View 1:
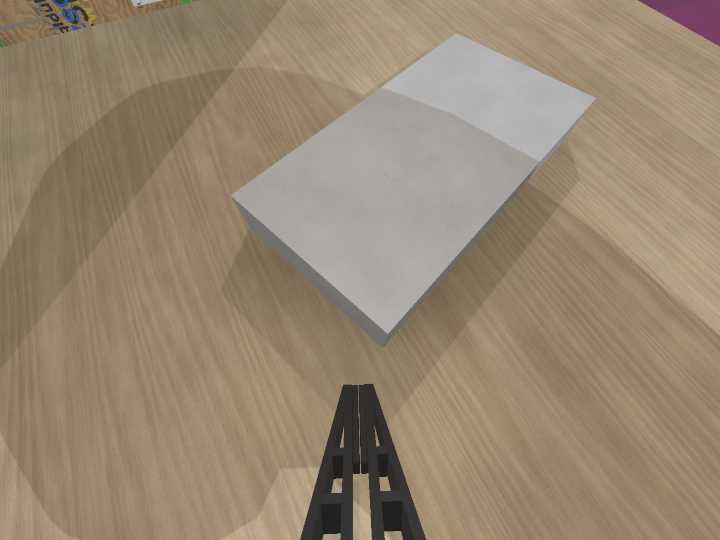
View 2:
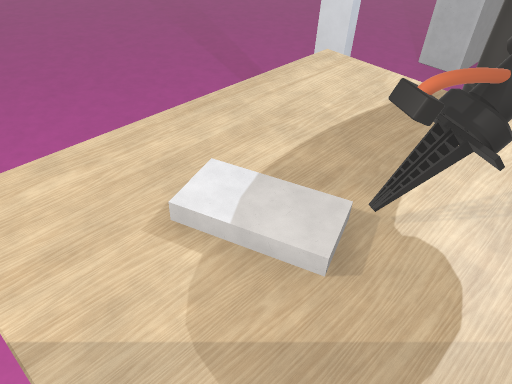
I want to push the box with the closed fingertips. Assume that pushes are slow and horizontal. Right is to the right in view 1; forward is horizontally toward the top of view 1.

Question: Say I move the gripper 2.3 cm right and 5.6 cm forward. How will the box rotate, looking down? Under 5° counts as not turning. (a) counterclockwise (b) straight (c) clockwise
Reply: b

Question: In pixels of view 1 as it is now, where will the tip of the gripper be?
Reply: (411, 250)

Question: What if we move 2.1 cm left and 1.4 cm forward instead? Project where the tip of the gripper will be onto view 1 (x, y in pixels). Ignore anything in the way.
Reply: (301, 348)

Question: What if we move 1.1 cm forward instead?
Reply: (358, 356)

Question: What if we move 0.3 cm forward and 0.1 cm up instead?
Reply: (358, 380)

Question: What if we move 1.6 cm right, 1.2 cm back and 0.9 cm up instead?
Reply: (411, 430)
